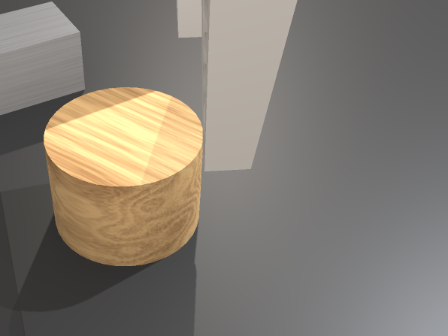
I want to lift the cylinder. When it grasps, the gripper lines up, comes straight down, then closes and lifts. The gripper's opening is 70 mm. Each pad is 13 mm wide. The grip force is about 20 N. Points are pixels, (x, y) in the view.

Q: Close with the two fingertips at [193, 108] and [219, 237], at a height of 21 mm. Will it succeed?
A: No
